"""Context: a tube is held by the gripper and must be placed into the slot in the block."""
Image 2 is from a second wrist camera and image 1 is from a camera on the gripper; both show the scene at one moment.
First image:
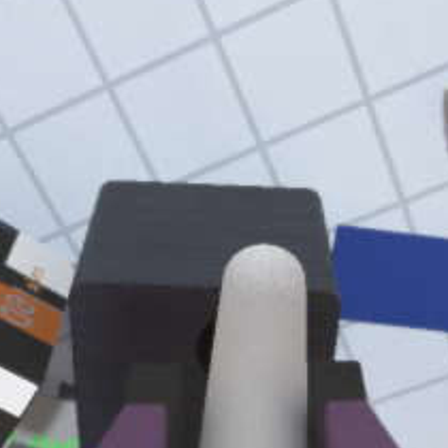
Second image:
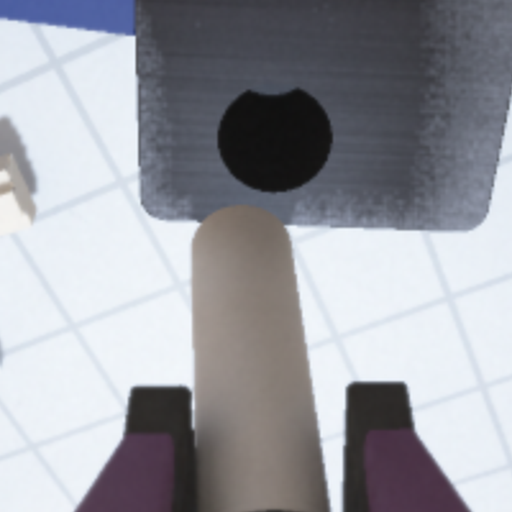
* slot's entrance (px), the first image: [237, 350]
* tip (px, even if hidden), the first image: [264, 281]
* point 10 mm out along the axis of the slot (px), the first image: [237, 378]
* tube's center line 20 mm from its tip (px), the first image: [260, 336]
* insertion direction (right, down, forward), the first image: [0.00, -0.61, 0.80]
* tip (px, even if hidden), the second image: [240, 247]
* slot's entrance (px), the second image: [274, 139]
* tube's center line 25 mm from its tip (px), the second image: [249, 349]
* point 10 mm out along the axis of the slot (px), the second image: [275, 174]
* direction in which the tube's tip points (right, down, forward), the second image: [-0.06, -0.69, 0.73]
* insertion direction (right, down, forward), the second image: [-0.01, -0.68, 0.73]
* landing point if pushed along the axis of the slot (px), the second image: [241, 240]
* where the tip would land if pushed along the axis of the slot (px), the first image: [263, 275]
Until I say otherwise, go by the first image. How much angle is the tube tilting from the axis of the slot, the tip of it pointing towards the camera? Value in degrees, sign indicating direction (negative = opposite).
-1
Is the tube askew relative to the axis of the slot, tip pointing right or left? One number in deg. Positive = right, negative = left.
3
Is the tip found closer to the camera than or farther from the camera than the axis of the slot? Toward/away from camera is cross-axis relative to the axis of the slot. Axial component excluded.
closer
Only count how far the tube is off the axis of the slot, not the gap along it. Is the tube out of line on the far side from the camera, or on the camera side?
On the camera side, 15 mm.
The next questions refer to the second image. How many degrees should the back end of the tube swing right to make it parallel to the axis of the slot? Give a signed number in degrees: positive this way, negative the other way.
-3
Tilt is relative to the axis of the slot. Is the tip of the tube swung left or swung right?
It's swung left.
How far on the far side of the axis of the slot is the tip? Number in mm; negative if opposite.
15
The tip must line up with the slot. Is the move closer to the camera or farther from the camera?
closer
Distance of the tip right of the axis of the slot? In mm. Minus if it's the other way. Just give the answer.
-5
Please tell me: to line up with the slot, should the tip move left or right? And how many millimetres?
5 mm right
